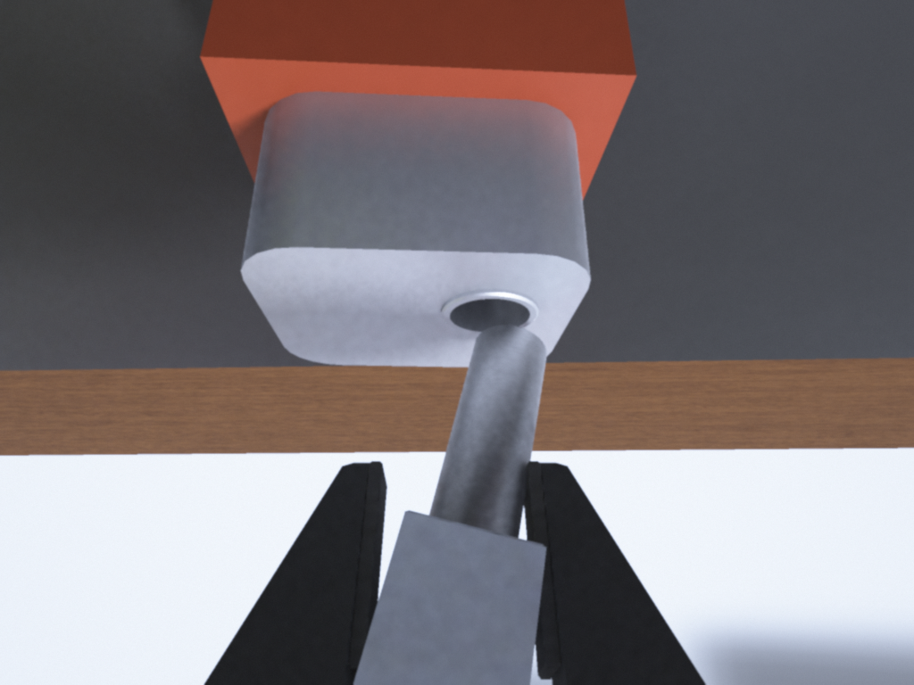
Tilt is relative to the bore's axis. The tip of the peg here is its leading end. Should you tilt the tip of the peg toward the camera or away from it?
toward
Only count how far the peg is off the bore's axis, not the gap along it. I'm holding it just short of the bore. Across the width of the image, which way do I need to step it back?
To the left.
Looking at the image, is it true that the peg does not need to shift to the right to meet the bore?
Yes
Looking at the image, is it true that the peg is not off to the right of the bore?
No
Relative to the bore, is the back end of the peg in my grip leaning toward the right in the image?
No
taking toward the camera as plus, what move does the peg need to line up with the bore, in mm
+5.9 mm
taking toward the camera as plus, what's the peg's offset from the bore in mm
-5.9 mm
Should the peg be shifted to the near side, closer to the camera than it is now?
Yes
